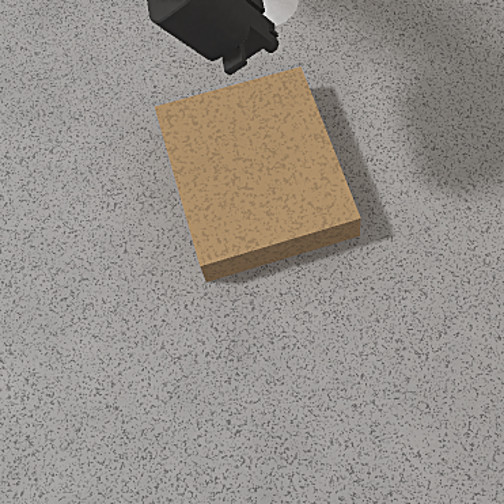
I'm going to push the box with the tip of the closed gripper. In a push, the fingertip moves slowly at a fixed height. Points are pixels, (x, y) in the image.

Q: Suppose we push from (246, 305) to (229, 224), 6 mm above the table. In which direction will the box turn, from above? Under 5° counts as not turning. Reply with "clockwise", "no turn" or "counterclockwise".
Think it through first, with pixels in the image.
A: In the image, it goes mostly up.
The center of mass is at (255, 170). Projected to the push's height, it's at (256, 176).
The push's line passes left of the center of mass.
Pushing up, left of the center of mass, turns it clockwise.
Answer: clockwise
